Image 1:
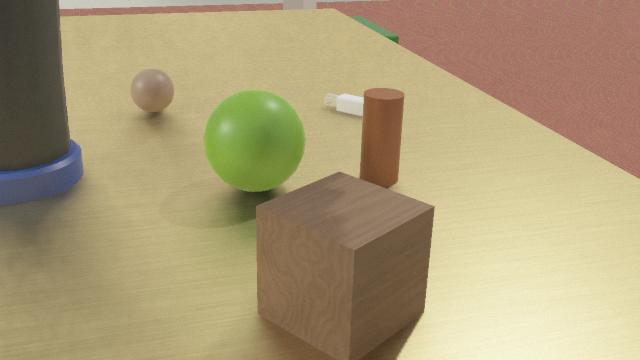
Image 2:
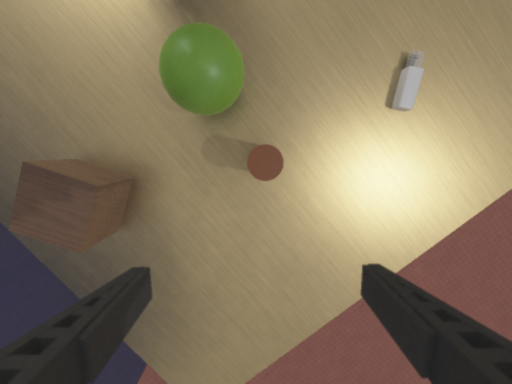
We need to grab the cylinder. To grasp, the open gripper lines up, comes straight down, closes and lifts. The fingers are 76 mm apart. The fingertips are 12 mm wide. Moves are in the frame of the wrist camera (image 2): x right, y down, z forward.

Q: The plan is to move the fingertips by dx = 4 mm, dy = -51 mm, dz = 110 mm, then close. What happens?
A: It's held firmly, and lifts cleanly.

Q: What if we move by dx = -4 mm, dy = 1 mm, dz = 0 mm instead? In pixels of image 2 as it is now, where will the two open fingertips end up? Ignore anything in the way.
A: (140, 285) and (349, 283)
